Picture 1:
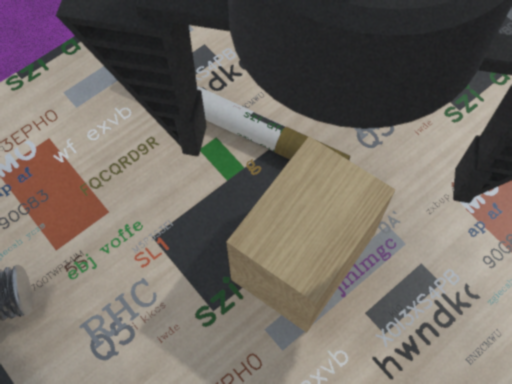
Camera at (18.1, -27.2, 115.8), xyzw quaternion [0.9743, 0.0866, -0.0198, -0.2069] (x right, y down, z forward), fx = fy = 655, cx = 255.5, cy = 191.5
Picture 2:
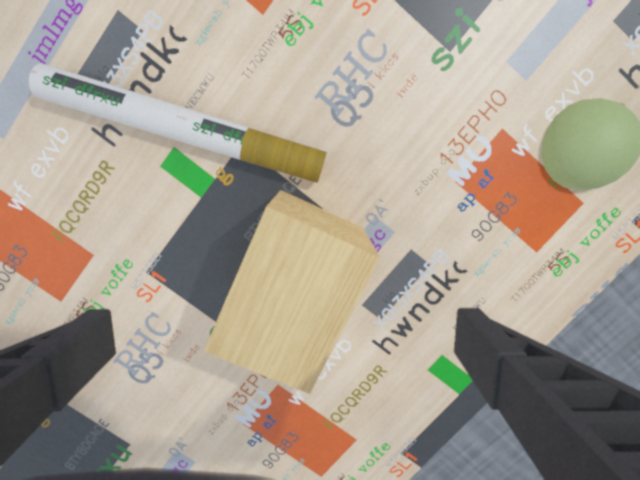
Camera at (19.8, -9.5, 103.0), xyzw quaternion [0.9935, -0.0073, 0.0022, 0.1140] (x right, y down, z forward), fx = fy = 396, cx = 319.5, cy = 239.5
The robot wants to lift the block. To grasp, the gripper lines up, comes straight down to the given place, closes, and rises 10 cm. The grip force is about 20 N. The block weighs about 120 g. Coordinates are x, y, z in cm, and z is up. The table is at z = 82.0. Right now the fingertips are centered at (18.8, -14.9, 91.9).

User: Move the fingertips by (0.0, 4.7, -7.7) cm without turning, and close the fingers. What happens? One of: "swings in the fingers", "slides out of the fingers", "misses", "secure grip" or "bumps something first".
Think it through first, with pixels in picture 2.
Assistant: Open fingertips: (185, 163) and (406, 163)
Their height above the table: 2.2 cm
Way in: clear.
Between the pads: nothing. They close 0.9 cm to the side of it.
Answer: misses

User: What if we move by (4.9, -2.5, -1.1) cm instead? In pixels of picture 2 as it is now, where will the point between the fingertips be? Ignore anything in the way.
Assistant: (432, 383)

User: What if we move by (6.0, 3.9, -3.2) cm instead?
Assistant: (456, 188)

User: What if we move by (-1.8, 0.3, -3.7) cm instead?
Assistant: (246, 282)

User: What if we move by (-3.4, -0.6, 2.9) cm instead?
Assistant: (130, 411)

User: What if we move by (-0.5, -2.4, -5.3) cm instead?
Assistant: (284, 326)

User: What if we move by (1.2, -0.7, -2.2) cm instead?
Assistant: (324, 319)

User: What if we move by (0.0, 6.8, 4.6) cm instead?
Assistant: (244, 49)

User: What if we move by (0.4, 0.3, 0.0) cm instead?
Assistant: (298, 321)
